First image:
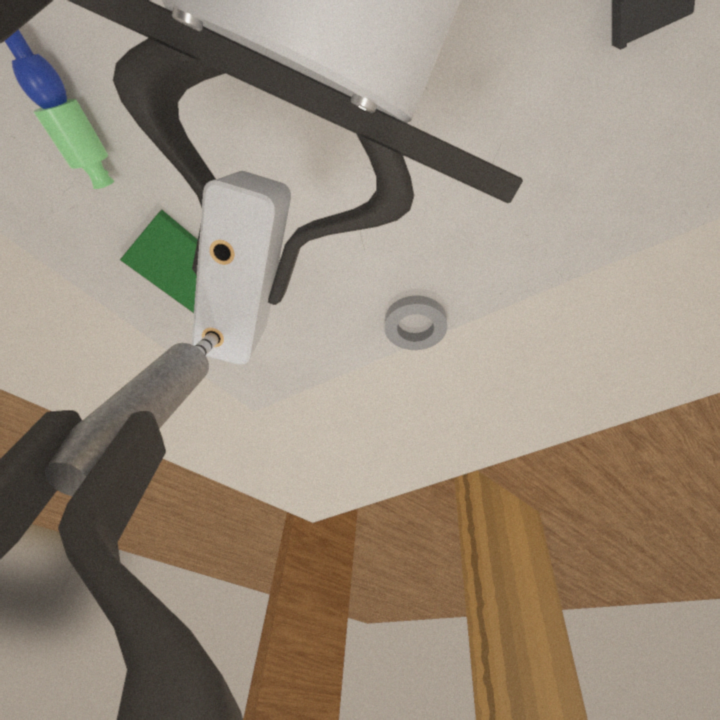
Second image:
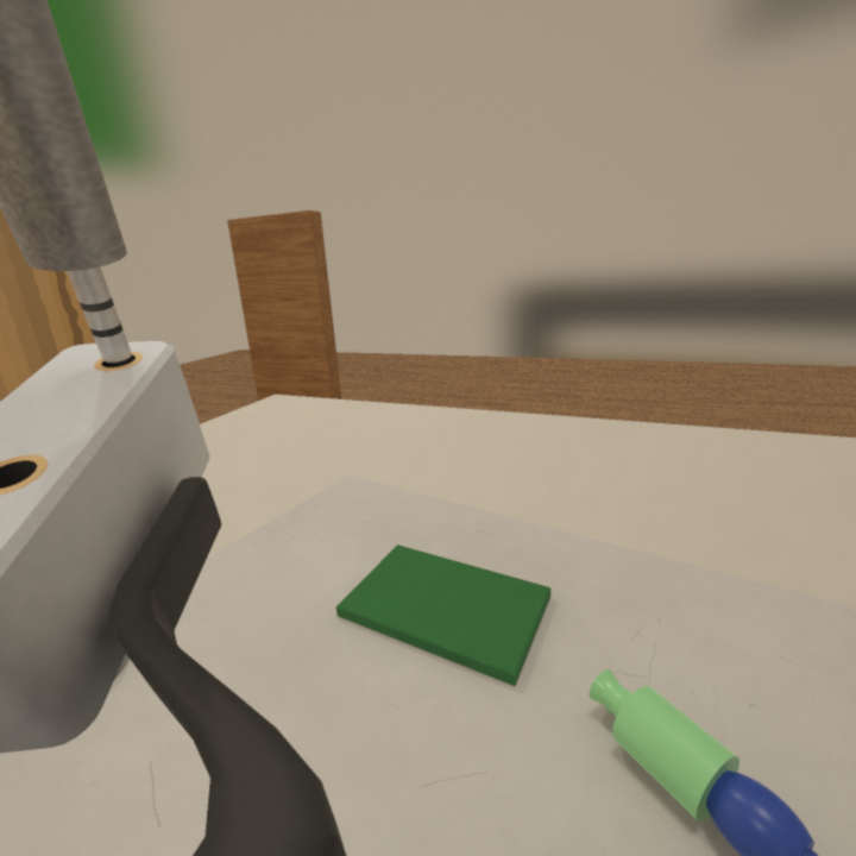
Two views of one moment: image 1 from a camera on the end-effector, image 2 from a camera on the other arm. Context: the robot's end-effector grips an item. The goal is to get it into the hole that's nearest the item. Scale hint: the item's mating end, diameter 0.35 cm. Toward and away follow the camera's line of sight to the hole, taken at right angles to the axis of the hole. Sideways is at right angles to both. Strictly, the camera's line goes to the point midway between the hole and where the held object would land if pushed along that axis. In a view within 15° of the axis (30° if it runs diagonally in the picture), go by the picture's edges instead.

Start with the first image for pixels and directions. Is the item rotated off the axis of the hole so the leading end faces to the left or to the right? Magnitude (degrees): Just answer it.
5 degrees right
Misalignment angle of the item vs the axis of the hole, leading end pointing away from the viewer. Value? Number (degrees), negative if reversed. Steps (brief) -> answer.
If it were straight, the item would be seen about 36° from end-on
It's seen about 34° from end-on
Its tail end leans 36 - 34 = 2° toward the viewer, so its leading end points away from the viewer
So: 2
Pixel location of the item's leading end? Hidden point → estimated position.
(212, 338)
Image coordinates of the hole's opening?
(212, 337)
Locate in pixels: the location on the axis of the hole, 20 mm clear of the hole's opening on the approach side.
(180, 380)
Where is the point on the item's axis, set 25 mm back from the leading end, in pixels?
(162, 386)
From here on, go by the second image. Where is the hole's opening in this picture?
(118, 361)
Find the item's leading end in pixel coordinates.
(118, 358)
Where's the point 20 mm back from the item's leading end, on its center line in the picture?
(57, 200)
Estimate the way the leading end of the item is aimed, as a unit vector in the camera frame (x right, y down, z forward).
[-0.07, 0.78, 0.62]
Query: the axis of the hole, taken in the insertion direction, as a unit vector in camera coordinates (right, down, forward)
[0.00, 0.82, 0.57]
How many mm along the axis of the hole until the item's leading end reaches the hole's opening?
0.3 mm
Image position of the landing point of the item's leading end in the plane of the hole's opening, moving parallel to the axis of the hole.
(119, 360)
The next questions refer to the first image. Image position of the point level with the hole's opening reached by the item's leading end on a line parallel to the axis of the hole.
(212, 337)
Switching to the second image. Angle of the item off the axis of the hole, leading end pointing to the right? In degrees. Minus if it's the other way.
-1
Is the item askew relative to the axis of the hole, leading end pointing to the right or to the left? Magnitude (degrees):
1 degree left
